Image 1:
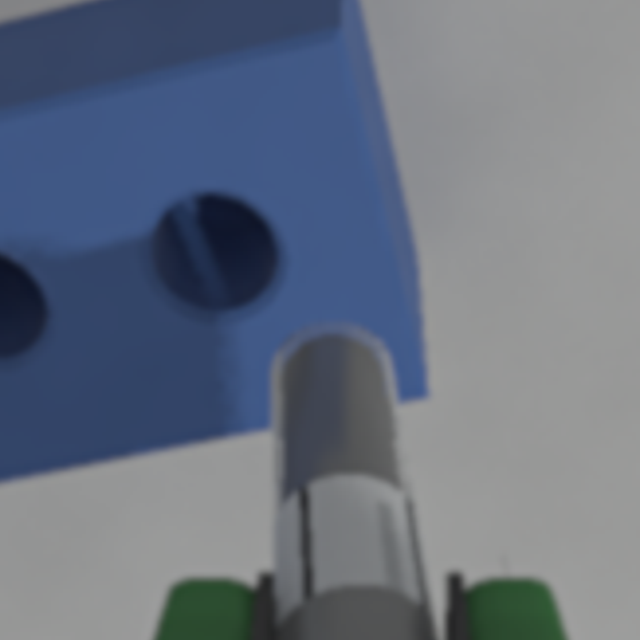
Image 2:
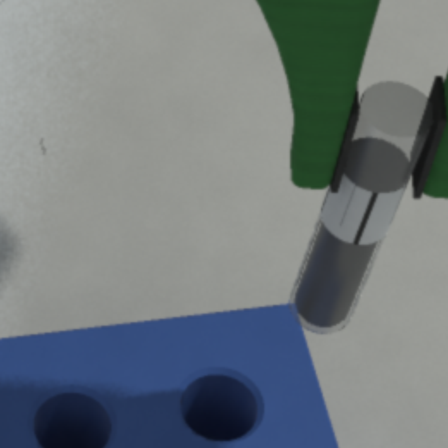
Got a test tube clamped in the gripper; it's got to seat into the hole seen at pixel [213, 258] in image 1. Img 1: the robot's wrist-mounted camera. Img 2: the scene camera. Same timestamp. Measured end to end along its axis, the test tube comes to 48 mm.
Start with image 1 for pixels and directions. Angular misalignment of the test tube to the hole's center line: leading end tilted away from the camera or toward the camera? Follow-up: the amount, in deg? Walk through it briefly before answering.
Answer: If it were straight, the test tube would be seen about 30° from end-on
It's seen about 29° from end-on
Its rear end leans 30 - 29 = 1° toward the camera, so its leading end points away from the camera
Answer: Away, 1 degree
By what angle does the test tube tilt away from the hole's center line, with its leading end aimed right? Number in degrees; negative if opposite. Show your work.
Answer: Leading end at (331, 370)
30 mm back along its center line: (351, 590)
If it were straight, that would be at (323, 600)
The difference has a component of 25.9 px right
At about 14.98 px/mm, that's 25.9 / 14.98 = 1.7 mm
Its rear end leans asin(1.7 / 30) = 3° that way, so its leading end points left
Answer: -3
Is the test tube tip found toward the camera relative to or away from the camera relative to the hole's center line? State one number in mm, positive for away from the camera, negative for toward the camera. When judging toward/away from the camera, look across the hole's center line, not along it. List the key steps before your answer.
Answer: Image 1: leading end at (331, 370), hole at (213, 258)
Image 2: leading end at (319, 309), hole at (219, 404)
Let g be the gap along the axis, d the offset away from image 1's camera, and s the offset to the right in image 1
s ≈ 12.2 mm
In image 1 it looks 6.9 mm out along the axis: 0.44 g + 0.89 d - 0.09 s = 6.9
In image 2 it looks 18.2 mm out along the axis: 0.53 g - 0.85 d + 0.02 s = 18.2
Solving: g = 26.9 mm, d = -4.3 mm
Answer: -4.3
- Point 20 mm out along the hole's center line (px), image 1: (193, 355)
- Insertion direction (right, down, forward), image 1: [0.00, -0.62, 0.79]
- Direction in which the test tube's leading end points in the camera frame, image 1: [-0.06, -0.59, 0.80]
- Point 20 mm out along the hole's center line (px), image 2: (234, 340)
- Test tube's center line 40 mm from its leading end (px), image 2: (382, 146)
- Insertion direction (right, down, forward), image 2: [-0.01, 0.59, 0.81]
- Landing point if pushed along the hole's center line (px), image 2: (293, 397)
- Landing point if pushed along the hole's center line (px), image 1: (336, 236)
